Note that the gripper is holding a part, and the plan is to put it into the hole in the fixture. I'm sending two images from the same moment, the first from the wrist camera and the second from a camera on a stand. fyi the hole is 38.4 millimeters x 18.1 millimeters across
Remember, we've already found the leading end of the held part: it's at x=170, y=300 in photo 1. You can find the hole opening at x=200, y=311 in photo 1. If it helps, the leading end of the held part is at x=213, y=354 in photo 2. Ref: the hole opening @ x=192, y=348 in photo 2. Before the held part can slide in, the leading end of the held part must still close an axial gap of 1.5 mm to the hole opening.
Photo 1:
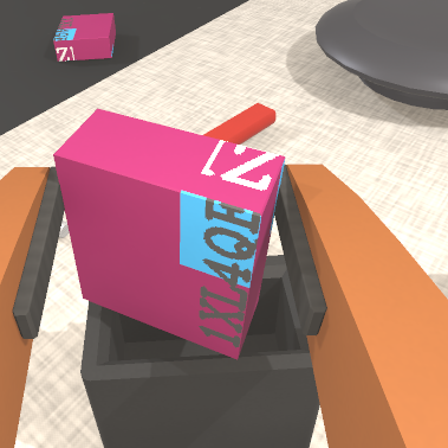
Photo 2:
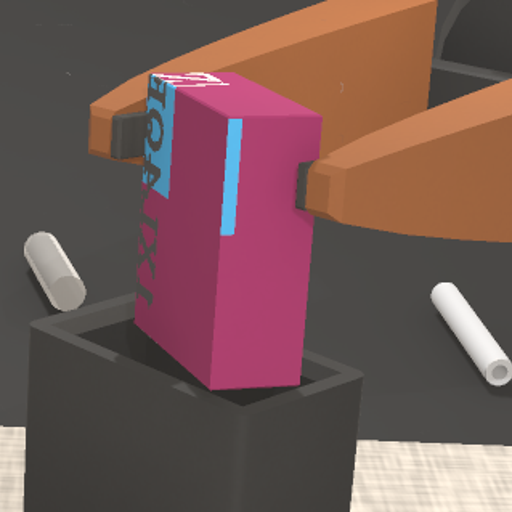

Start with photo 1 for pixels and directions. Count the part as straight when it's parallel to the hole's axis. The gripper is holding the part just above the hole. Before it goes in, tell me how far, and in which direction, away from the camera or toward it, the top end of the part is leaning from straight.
3 degrees, toward the camera
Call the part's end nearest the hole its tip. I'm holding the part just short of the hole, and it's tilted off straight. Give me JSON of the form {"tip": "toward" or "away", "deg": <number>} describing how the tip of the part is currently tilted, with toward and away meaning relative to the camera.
{"tip": "away", "deg": 3}
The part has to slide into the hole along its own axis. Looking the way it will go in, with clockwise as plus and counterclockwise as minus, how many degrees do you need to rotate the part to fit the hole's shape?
-26°
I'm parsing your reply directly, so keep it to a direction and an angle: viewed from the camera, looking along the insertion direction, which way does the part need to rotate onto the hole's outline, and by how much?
counterclockwise 26°
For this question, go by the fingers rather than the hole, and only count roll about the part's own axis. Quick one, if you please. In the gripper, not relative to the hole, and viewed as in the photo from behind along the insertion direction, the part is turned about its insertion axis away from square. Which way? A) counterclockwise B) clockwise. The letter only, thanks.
B
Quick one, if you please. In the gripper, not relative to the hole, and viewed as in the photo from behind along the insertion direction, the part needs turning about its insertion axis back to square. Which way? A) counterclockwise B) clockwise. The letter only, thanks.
A
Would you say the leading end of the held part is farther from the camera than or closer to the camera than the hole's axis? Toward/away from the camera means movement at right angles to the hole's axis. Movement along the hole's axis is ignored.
farther
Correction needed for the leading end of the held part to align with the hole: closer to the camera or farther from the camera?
closer
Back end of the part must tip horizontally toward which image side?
Left
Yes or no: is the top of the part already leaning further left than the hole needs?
no
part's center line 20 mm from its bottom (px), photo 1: x=169, y=238
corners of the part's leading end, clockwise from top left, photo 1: x=114, y=251, x=257, y=302, x=237, y=360, x=82, y=299
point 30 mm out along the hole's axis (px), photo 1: x=197, y=206
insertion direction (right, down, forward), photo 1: [0.06, 0.79, 0.61]
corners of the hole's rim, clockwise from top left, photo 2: x=67, y=325, x=148, y=302, x=323, y=371, x=242, y=399
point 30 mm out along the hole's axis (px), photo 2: x=205, y=163
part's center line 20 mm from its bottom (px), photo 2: x=222, y=227
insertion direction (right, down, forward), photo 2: [-0.03, 0.91, 0.41]
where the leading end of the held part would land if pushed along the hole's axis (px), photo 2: x=212, y=363
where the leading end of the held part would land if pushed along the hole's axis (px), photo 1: x=170, y=304
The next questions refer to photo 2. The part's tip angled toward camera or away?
toward
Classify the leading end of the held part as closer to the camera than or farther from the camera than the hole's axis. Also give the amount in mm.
5.8 mm closer
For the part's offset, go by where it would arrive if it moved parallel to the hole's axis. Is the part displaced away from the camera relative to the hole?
No
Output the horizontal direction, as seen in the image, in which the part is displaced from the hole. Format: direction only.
right
